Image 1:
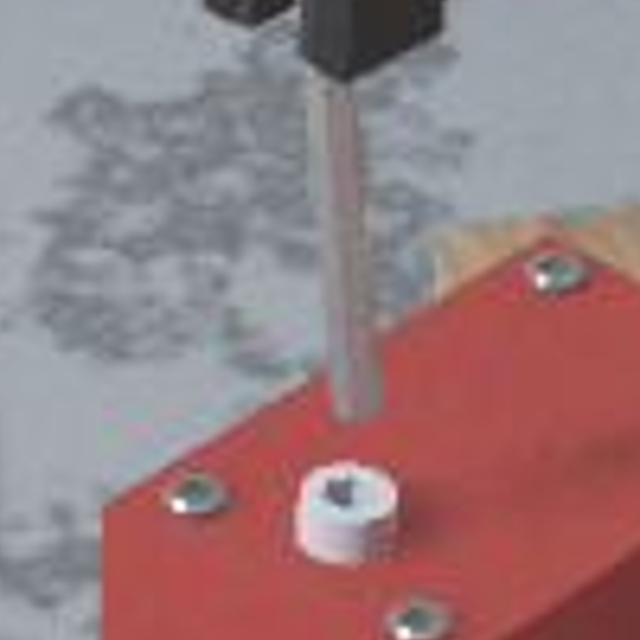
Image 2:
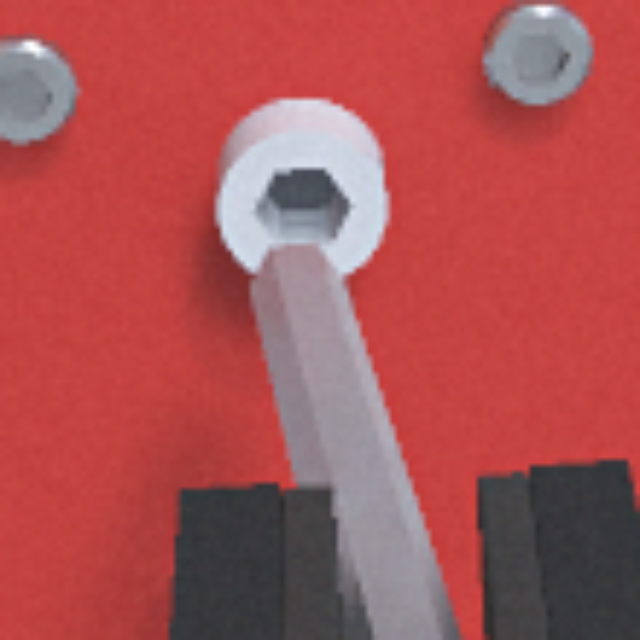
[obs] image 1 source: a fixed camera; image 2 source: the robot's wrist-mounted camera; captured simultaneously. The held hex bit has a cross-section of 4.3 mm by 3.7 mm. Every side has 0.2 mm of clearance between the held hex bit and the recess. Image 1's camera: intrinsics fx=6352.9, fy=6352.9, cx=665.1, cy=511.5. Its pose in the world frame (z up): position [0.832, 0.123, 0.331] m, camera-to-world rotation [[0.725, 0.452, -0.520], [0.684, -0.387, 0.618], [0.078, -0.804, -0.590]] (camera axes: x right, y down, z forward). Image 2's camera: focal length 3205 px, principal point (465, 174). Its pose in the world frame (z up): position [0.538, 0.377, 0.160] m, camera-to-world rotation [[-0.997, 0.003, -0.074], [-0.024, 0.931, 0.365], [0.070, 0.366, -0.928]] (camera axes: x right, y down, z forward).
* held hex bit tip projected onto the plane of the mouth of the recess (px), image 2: (291, 207)
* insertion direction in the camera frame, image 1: [-0.08, 0.80, 0.59]
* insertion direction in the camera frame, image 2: [-0.07, -0.37, 0.93]
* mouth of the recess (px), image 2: (302, 209)
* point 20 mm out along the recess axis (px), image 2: (313, 386)
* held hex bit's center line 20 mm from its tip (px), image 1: (340, 211)
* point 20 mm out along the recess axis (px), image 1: (360, 296)
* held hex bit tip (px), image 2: (295, 282)
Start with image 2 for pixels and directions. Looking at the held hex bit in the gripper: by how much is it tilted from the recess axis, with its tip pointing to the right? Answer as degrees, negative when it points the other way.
-4
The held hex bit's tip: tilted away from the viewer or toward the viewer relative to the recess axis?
away
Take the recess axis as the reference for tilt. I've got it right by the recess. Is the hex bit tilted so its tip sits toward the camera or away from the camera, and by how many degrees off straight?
Tip away from the camera, 6°
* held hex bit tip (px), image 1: (357, 408)
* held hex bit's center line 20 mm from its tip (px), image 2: (338, 433)
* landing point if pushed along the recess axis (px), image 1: (352, 496)
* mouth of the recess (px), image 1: (348, 493)
